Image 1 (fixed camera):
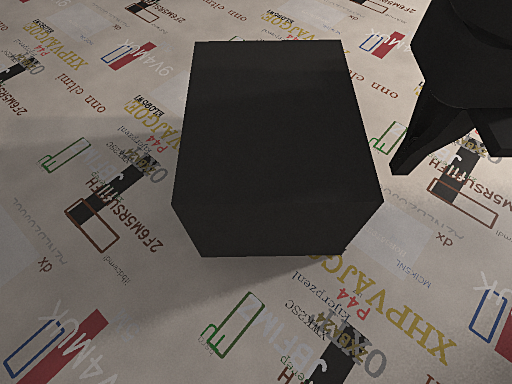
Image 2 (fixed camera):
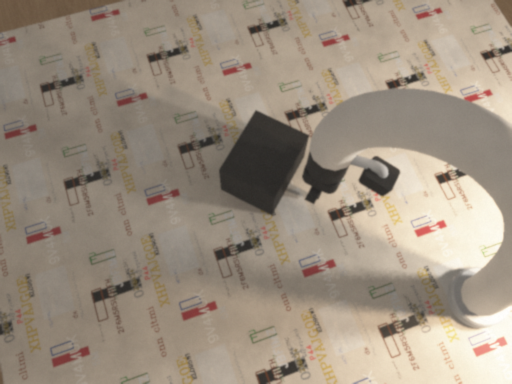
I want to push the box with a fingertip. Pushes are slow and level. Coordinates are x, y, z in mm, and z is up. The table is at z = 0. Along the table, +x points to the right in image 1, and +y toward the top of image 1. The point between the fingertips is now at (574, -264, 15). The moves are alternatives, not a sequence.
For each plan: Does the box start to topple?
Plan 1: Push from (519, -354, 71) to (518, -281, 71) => No.
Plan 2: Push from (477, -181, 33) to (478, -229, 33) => No.
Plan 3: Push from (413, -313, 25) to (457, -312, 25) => No.
